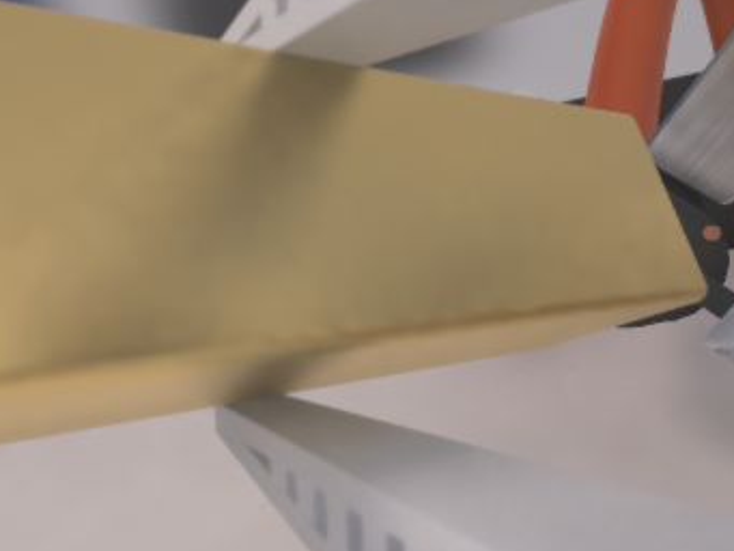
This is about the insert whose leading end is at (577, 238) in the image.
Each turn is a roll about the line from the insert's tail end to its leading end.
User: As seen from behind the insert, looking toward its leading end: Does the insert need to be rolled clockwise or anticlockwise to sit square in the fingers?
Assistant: clockwise
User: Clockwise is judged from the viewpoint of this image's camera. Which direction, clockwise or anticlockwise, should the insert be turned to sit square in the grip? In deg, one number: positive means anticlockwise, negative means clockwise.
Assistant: -21
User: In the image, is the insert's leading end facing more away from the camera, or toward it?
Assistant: away
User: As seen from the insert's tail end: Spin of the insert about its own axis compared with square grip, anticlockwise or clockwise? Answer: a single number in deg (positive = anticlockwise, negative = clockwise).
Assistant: 21
